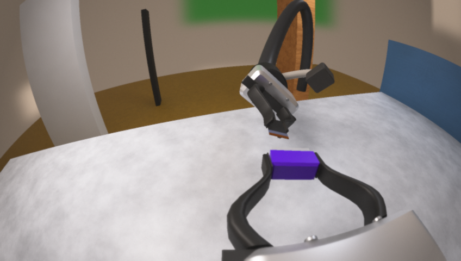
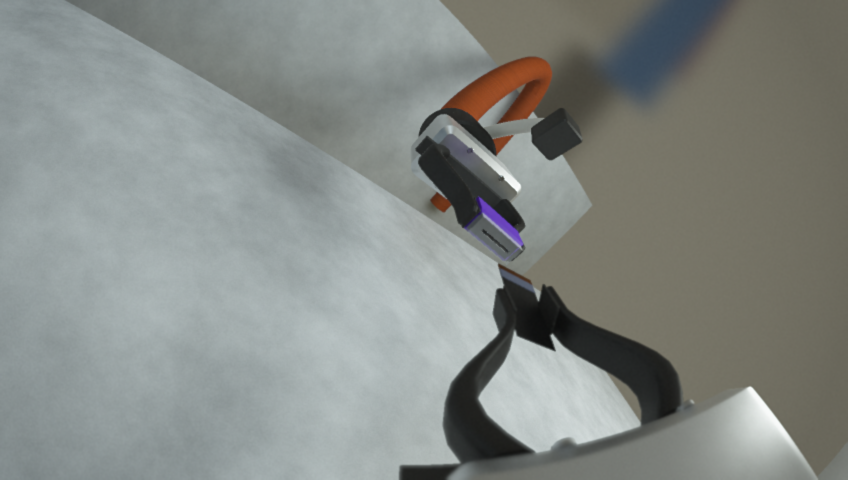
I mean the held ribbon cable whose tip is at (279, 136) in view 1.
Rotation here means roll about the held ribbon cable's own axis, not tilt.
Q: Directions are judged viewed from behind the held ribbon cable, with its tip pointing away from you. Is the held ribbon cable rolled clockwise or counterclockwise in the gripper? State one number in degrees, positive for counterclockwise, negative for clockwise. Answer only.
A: -28
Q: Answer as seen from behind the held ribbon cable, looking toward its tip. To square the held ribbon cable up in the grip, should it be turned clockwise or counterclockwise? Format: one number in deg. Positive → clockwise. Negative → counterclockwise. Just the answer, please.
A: -28
